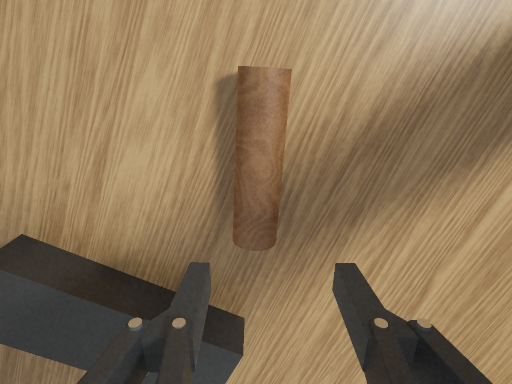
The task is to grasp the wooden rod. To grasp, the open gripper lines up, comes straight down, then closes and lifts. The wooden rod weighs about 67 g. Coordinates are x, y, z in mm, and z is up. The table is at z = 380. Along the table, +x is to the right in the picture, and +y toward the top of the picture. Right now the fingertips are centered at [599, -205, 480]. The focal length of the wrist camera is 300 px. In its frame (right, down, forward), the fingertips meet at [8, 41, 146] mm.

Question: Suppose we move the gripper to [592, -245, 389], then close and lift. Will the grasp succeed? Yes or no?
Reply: No

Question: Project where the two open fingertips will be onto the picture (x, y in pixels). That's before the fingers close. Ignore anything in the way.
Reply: [219, 248] and [293, 248]

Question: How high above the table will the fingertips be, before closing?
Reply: 9 mm

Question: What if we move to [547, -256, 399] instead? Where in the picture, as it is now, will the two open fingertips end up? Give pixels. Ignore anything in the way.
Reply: [163, 267] and [238, 267]

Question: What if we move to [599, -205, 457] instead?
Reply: [216, 250] and [323, 251]

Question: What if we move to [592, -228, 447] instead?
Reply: [209, 274] and [306, 275]

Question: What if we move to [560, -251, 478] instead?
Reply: [145, 345] and [254, 345]

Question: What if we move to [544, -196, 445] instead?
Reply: [124, 228] and [226, 228]

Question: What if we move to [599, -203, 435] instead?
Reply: [220, 230] and [315, 231]

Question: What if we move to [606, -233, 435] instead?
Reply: [233, 270] and [323, 270]

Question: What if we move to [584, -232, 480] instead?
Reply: [186, 321] and [301, 321]
